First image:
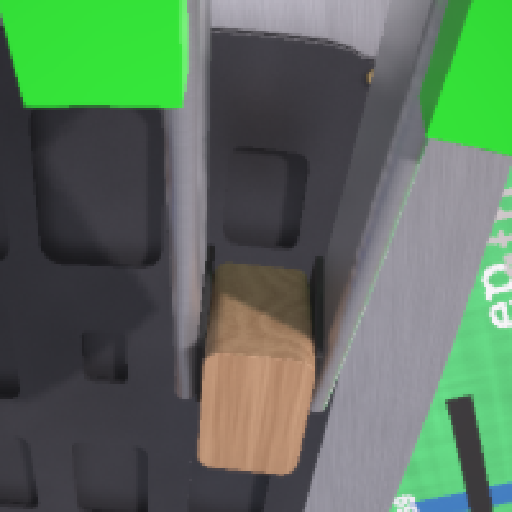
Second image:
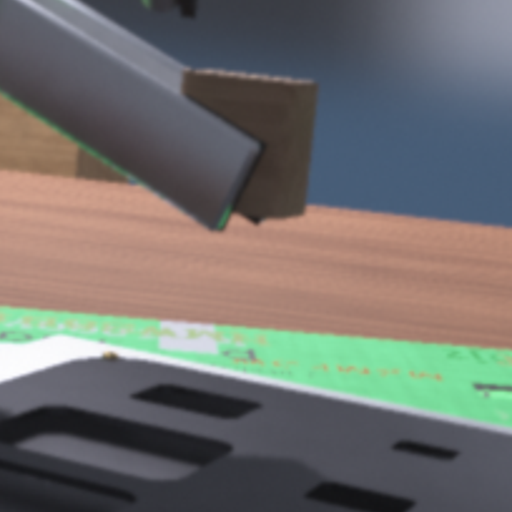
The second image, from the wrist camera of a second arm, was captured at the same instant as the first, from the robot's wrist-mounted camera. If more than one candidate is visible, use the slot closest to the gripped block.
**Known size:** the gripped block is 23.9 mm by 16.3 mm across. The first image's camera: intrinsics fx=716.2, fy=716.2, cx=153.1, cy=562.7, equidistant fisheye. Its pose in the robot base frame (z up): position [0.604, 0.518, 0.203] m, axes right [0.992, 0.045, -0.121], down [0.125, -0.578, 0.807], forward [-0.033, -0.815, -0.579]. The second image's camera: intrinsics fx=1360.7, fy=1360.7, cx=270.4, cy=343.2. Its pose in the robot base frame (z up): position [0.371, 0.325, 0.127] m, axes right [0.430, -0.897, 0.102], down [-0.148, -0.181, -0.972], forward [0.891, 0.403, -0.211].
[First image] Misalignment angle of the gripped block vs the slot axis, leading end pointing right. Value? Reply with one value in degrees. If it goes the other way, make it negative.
0
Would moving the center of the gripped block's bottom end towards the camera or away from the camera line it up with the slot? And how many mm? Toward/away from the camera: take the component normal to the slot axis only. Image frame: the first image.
Towards, 5 mm
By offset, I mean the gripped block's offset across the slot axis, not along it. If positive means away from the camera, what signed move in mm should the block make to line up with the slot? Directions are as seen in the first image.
-5 mm
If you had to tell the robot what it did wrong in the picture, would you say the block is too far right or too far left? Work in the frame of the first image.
I'd say it's too far left.
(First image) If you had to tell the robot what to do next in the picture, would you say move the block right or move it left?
I'd say move it right.
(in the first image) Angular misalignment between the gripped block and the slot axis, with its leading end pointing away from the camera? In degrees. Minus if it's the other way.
0
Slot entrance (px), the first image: [264, 200]
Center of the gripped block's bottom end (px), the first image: [256, 321]
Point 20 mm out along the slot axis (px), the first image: [264, 241]
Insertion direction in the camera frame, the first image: [0.12, -0.81, 0.58]
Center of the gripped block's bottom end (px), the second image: [238, 209]
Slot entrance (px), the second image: [196, 400]
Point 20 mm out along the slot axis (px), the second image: [205, 306]
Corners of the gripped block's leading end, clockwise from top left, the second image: [166, 203], [202, 198], [308, 214], [277, 220]
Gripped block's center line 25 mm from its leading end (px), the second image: [250, 81]
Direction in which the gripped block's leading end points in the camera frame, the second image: [-0.10, 0.97, 0.21]
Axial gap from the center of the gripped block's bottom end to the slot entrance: 41 mm
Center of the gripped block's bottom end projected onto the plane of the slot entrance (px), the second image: [218, 406]
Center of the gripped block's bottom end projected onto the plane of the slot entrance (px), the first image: [258, 221]
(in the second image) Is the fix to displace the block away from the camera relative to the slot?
Yes
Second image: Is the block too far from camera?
No
